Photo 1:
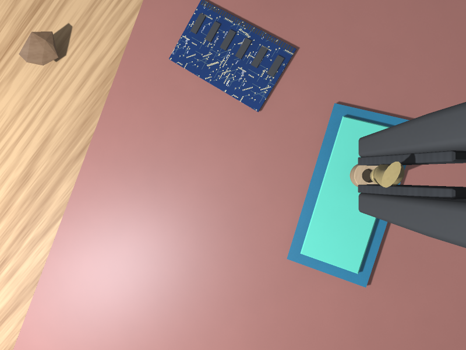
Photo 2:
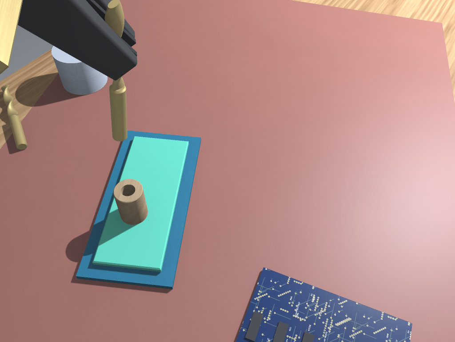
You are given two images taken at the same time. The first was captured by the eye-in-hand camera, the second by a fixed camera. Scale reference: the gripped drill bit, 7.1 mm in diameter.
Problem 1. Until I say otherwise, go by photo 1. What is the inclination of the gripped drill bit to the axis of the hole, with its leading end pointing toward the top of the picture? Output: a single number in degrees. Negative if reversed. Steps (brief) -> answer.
Leading end at [378, 175]
50 mm back along its center line: [385, 175]
If it were straight, that would be at [411, 176]
The difference has a component of 1.1 px toward the top of the picture
At about 3.35 px/mm, that's 1.1 / 3.35 = 0.3 mm
Its back end leans asin(0.3 / 50) = 0° that way
Final answer: 0
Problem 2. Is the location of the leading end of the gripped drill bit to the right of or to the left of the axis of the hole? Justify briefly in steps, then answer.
Leading end at [378, 175], hole at [369, 175]
Gap along the axis ≈ 43.6 mm
Pushed straight in, it lands at [364, 175]
Its miss has a component of 5.3 px left
Scale that way ≈ 1.84 px/mm
Offset = 5.3 / 1.84 = 2.9 mm
Final answer: left
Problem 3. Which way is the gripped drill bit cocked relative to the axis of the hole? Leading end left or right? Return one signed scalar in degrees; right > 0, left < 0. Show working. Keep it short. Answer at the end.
Leading end at [378, 175]
50 mm back along its center line: [385, 175]
If it were straight, that would be at [411, 176]
The difference has a component of 25.3 px left
At about 3.69 px/mm, that's 25.3 / 3.69 = 6.9 mm
Its back end leans asin(6.9 / 50) = 8° that way, so its leading end points right
Final answer: 8
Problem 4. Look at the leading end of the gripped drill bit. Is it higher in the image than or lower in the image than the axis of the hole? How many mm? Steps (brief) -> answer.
Leading end at [378, 175], hole at [369, 175]
Gap along the axis ≈ 43.6 mm
Pushed straight in, it lands at [364, 175]
Its miss has a component of 0.1 px toward the bottom of the picture
Scale that way ≈ 1.72 px/mm
Offset = 0.1 / 1.72 = 0.1 mm
Final answer: lower, 0.1 mm
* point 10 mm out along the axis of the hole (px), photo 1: [372, 175]
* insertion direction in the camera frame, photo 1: [0.25, 0.00, 0.97]
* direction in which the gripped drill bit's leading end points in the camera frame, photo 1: [0.39, 0.01, 0.92]
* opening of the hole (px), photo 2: [128, 190]
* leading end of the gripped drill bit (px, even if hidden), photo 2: [119, 137]
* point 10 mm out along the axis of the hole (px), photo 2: [125, 179]
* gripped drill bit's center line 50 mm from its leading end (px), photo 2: [115, 49]
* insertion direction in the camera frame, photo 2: [-0.03, 0.62, 0.79]
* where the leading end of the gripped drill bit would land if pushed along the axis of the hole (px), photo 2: [133, 189]
